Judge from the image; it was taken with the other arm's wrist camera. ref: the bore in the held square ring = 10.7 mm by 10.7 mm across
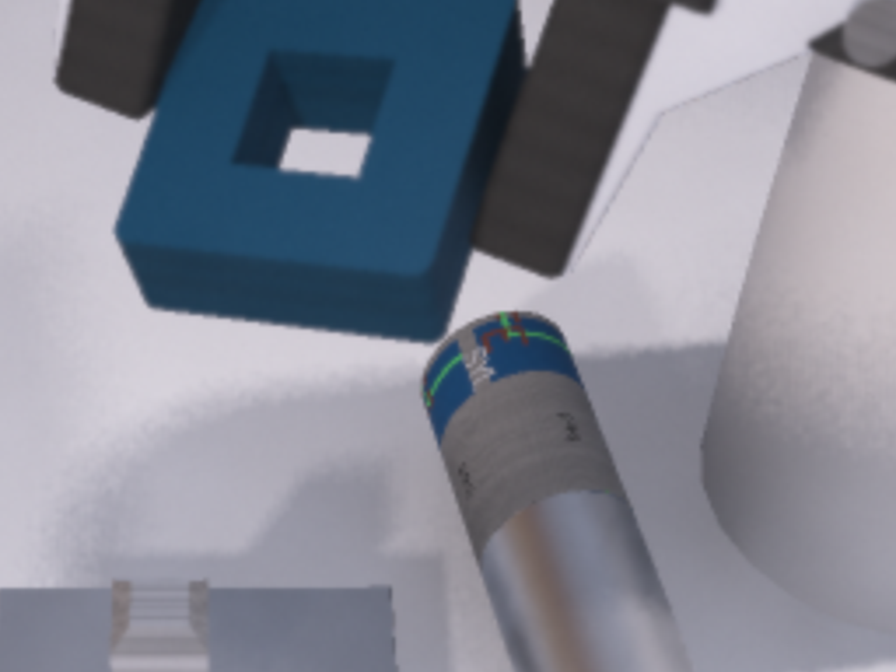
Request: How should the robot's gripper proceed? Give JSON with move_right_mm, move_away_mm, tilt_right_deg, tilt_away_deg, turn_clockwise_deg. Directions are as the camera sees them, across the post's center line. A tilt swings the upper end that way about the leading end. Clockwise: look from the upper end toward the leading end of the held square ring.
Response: {"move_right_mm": -14.9, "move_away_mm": -4.4, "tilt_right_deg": 14, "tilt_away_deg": 15, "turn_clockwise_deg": -20}
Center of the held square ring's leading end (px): [334, 189]
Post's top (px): [159, 603]
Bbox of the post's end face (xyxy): [129, 580, 189, 625]
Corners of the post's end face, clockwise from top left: [130, 581], [189, 580], [189, 625], [129, 625]
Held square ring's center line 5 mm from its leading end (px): [323, 149]

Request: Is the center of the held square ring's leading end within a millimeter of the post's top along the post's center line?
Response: No
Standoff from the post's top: 46 mm
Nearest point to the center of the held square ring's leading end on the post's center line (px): [154, 221]
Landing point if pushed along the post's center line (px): [305, 574]
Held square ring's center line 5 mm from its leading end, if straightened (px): [338, 136]
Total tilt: 20.6 degrees
